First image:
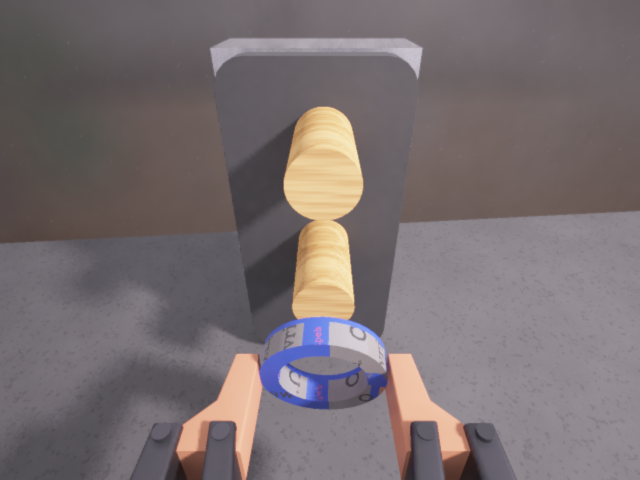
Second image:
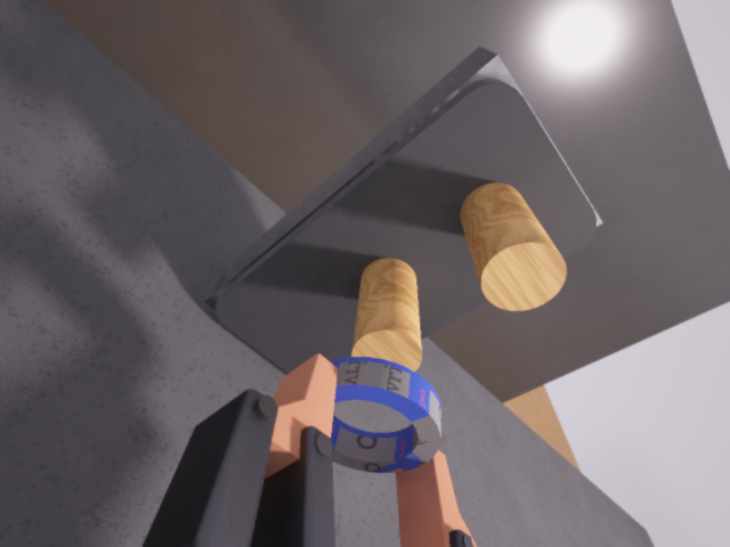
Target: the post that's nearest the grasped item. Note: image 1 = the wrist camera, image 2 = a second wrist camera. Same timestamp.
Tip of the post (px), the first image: (323, 307)
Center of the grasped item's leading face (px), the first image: (324, 353)
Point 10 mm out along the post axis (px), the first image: (323, 328)
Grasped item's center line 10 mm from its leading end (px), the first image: (323, 380)
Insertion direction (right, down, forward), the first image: [0.00, -0.57, 0.82]
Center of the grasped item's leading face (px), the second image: (371, 403)
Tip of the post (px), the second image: (386, 356)
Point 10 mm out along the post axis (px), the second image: (386, 380)
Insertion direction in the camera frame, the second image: [0.06, -0.55, 0.83]
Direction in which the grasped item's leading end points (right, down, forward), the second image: [0.15, -0.57, 0.81]
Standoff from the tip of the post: 16 mm
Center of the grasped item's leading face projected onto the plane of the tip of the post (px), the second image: (373, 365)
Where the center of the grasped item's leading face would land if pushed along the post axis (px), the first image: (324, 318)
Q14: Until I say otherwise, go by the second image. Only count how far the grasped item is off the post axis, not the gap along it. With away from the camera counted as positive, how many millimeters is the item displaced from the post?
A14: 4 mm
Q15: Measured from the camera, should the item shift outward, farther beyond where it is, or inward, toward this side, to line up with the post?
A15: Inward
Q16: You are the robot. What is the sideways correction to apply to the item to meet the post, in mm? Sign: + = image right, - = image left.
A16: +4 mm
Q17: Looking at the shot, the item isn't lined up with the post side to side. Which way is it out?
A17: Left
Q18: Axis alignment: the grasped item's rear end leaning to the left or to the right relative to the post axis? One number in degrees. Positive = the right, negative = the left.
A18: -6
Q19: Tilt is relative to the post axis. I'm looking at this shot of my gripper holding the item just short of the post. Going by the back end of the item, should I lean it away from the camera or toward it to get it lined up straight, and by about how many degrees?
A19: Toward the camera, 2°
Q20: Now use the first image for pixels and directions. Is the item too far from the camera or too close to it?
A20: Too far from the camera, by 6 mm.
